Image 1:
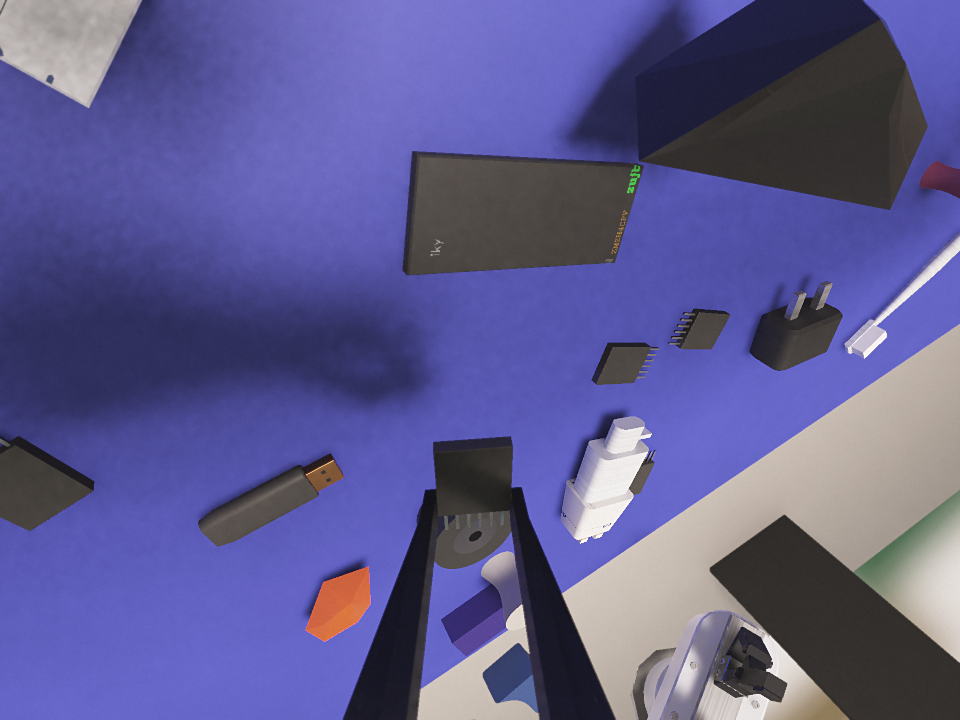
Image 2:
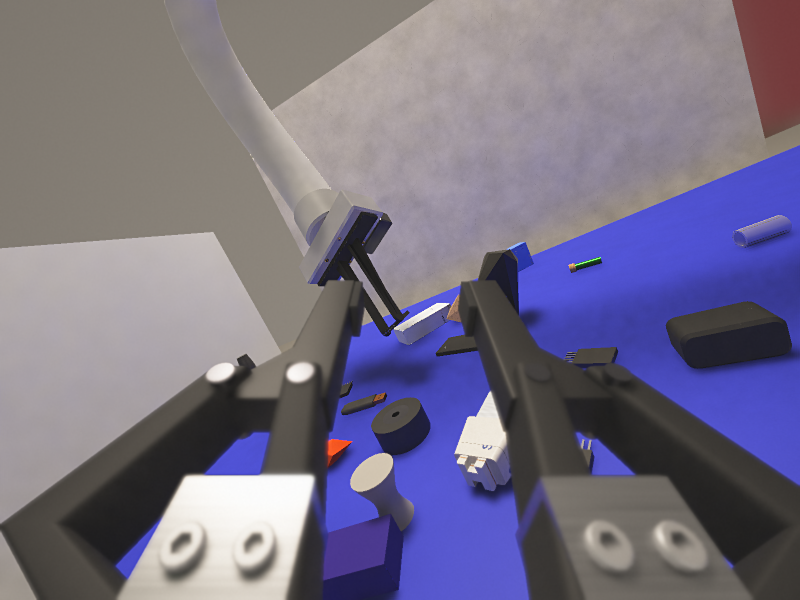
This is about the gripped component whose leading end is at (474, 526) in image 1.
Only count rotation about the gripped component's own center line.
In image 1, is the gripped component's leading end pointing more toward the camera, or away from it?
away

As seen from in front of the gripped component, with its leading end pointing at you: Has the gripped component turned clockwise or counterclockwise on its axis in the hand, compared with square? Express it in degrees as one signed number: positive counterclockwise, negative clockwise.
-4
